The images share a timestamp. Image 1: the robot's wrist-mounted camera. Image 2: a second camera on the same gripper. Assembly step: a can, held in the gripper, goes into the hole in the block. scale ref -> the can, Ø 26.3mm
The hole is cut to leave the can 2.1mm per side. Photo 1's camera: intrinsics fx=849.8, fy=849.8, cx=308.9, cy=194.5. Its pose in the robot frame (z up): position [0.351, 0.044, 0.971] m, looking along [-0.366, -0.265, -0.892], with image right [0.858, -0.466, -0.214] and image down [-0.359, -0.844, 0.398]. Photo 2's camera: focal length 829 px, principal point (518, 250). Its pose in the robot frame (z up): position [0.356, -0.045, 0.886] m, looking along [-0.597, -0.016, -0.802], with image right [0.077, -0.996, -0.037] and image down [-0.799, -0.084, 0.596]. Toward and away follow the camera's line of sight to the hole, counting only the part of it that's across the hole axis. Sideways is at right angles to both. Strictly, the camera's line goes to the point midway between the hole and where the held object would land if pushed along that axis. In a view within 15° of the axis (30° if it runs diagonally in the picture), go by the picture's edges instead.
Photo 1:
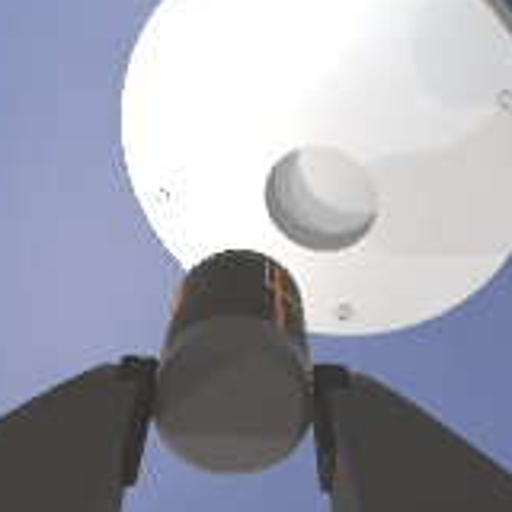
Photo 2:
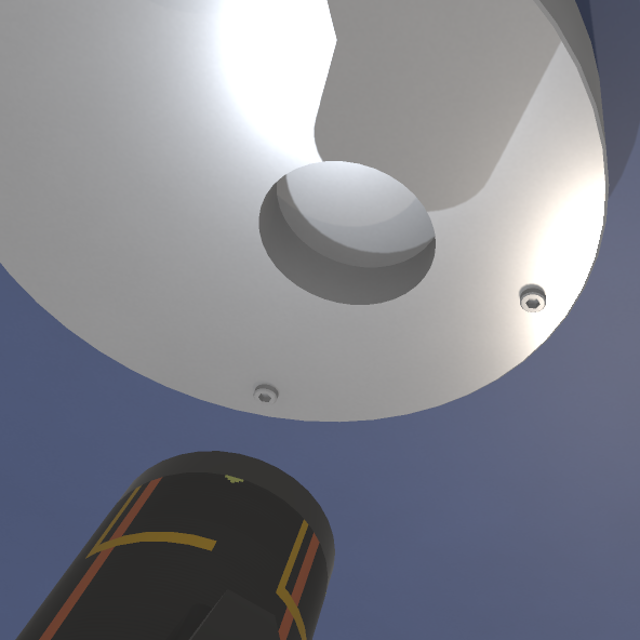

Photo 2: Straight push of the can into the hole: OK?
Not yet. Tilt the can's rear end 5° to the right and 17° away from the viewer, pivoting on its leading end. Move the can 1.6 mm to the right and 5.3 mm toward the viewer. Then push it straight in.
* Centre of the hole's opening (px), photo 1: (320, 200)
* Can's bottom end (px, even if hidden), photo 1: (238, 305)
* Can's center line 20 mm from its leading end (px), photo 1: (236, 349)
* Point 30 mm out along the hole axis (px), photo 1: (293, 252)
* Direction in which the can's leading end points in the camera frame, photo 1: [-0.06, -0.28, 0.96]
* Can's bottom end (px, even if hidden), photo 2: (230, 534)
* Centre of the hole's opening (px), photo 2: (347, 237)
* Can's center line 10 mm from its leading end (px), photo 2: (200, 594)
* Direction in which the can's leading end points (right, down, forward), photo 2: [0.00, -0.33, 0.94]
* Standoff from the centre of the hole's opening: 56.1 mm
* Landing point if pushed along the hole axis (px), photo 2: (331, 257)
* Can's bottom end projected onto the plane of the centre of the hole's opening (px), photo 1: (299, 196)
